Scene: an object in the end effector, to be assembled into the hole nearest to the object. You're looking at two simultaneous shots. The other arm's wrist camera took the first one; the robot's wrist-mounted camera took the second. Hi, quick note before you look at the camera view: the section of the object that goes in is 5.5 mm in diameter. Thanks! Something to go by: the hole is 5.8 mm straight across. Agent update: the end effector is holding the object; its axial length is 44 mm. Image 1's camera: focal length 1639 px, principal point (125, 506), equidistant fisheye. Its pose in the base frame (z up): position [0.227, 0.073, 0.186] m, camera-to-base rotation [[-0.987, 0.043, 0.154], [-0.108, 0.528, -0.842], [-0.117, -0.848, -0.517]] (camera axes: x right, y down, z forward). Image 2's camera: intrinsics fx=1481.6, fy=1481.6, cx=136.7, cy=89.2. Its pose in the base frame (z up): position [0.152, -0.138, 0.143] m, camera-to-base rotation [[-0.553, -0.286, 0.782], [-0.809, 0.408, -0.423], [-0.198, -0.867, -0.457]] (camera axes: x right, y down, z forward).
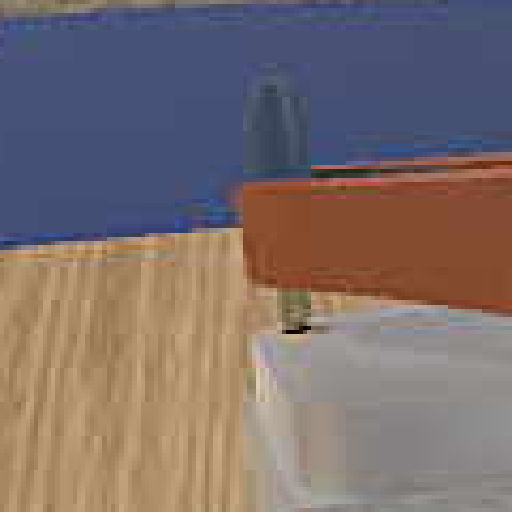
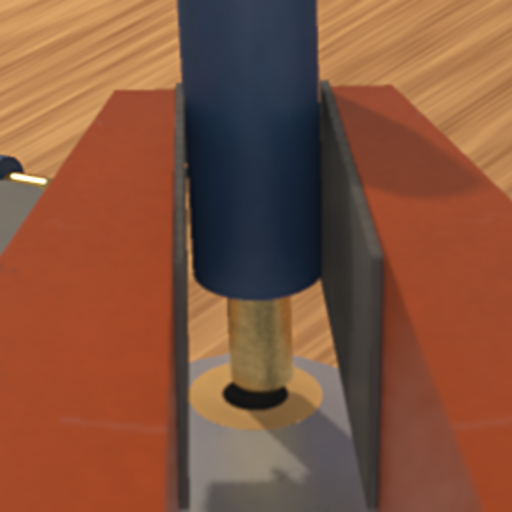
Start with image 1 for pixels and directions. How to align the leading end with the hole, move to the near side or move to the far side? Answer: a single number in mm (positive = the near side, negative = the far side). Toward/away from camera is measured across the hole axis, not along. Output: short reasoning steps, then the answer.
Image 1: leading end at (297, 323), hole at (296, 330)
Image 2: leading end at (262, 381), hole at (255, 394)
Let g be the gap along the axis, d the offset away from image 1's camera, and s the offset to the right in image 1
s ≈ 0.3 mm
In image 1 it looks 1.2 mm out along the axis: 0.97 g + 0.23 d = 1.2
In image 2 it looks 0.6 mm across the axis (right is positive): 0.76 d + 0.65 s = 0.6
Solving: g = 1.1 mm, d = 0.5 mm
=> 0.5
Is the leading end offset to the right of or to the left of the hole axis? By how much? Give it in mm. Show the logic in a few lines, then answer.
Leading end at (297, 323), hole at (296, 330)
Gap along the axis ≈ 1.1 mm
Pushed straight in, it lands at (297, 329)
Its miss has a component of 1.5 px right
Scale that way ≈ 5.61 px/mm
Offset = 1.5 / 5.61 = 0.3 mm
=> Right, 0.3 mm
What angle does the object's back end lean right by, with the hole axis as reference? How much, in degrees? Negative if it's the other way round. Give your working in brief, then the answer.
Leading end at (297, 323)
30 mm back along its center line: (280, 159)
If it were straight, that would be at (278, 158)
The difference has a component of 2.1 px right
At about 5.75 px/mm, that's 2.1 / 5.75 = 0.4 mm
Its back end leans asin(0.4 / 30) = 1° that way, so its leading end points left
=> 1
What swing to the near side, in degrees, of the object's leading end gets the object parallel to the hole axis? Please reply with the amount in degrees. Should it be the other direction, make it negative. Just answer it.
2
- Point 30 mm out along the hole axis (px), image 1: (277, 165)
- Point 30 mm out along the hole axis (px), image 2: (248, 66)
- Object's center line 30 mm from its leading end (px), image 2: (248, 57)
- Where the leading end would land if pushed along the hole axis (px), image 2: (262, 392)
